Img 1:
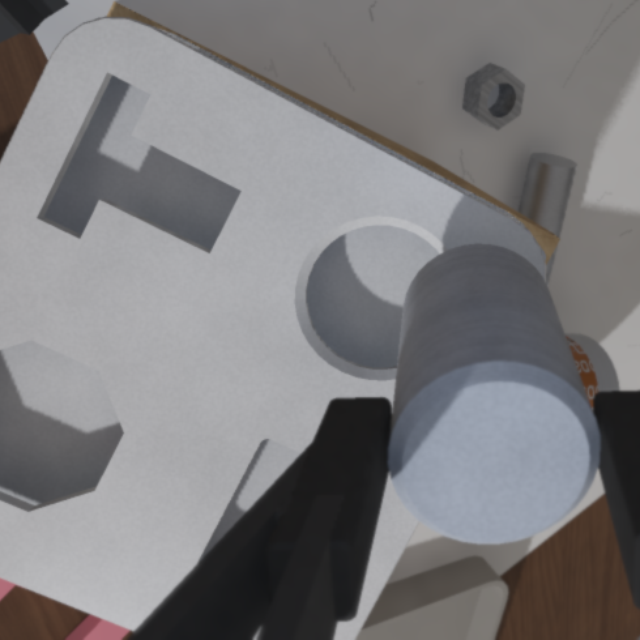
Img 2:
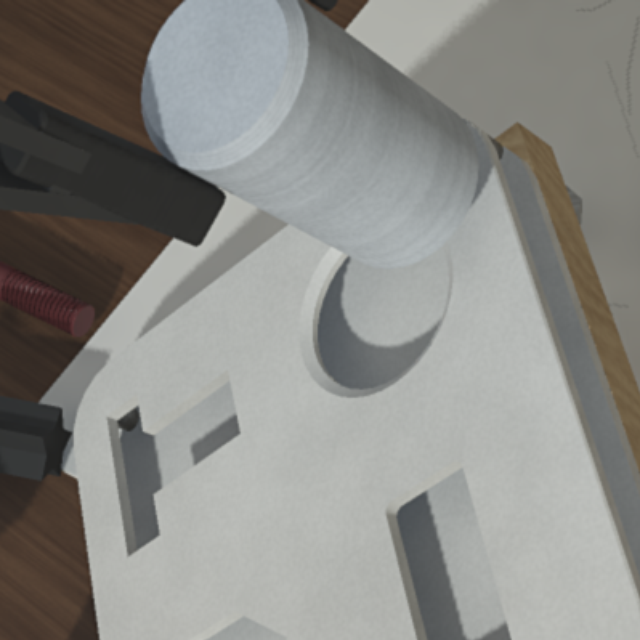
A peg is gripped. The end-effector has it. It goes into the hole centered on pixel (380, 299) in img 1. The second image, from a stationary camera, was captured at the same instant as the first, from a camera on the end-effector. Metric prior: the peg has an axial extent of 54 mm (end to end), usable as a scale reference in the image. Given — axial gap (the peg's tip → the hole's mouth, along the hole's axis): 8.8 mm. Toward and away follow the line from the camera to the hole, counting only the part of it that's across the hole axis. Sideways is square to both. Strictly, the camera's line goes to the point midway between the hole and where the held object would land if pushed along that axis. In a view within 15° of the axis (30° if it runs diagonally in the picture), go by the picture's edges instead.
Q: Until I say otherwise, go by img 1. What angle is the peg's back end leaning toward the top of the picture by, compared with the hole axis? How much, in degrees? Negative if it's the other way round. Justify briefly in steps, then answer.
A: Leading end at (477, 310)
50 mm back along its center line: (495, 450)
If it were straight, that would be at (493, 390)
The difference has a component of 62.0 px toward the bottom of the picture
At about 6.73 px/mm, that's 62.0 / 6.73 = 9.2 mm
Its back end leans asin(9.2 / 50) = 11° that way, so its leading end points toward the top of the picture
=> -11

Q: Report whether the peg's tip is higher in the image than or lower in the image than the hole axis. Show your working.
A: Leading end at (477, 310), hole at (380, 299)
Gap along the axis ≈ 8.8 mm
Pushed straight in, it lands at (476, 301)
Its miss has a component of 3.5 px toward the bottom of the picture
Scale that way ≈ 4.57 px/mm
Offset = 3.5 / 4.57 = 0.8 mm
=> Lower

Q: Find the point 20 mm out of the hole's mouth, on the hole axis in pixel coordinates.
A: (372, 322)

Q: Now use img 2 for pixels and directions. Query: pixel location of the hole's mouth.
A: (373, 301)

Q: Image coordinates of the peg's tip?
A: (407, 187)

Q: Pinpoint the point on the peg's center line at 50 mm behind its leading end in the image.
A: (228, 75)

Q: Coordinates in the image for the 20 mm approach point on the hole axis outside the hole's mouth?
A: (296, 260)

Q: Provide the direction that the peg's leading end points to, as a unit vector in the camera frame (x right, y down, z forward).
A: [0.50, 0.20, 0.84]

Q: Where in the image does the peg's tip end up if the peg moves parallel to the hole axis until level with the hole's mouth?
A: (438, 207)

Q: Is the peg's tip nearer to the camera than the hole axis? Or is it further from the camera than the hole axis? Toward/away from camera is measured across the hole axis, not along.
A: Nearer

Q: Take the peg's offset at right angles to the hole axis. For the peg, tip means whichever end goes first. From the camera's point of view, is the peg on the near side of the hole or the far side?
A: The near side.
